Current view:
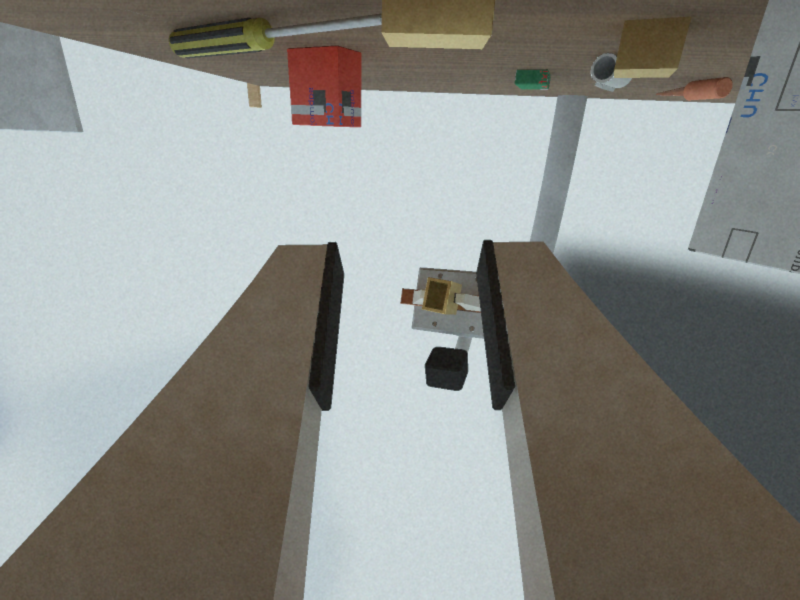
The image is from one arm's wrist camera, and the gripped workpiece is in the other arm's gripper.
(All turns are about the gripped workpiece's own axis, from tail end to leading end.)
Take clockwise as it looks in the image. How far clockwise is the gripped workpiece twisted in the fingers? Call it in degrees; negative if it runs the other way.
+5
